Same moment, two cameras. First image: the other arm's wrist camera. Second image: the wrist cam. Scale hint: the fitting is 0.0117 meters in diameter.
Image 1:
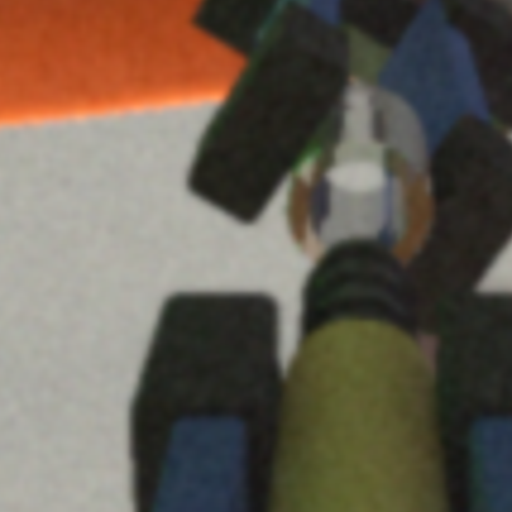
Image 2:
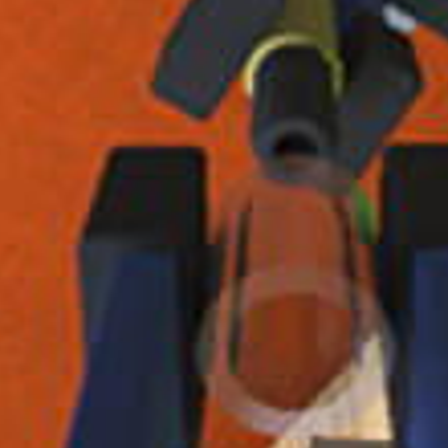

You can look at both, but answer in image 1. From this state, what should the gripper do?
It's lined up and straight, so slide it straight on.
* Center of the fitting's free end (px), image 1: [358, 277]
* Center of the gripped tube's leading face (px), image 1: [359, 211]
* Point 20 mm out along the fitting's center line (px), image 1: [358, 216]
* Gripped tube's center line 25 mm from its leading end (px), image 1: [359, 150]
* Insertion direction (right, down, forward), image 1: [0.00, 0.34, -0.94]
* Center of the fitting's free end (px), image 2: [294, 153]
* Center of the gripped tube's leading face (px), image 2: [294, 229]
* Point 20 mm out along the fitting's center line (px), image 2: [295, 221]
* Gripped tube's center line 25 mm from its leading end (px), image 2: [295, 345]
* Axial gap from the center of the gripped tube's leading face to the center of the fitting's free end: 22.0 mm
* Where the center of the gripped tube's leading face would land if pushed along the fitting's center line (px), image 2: [293, 153]
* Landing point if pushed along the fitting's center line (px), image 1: [359, 277]
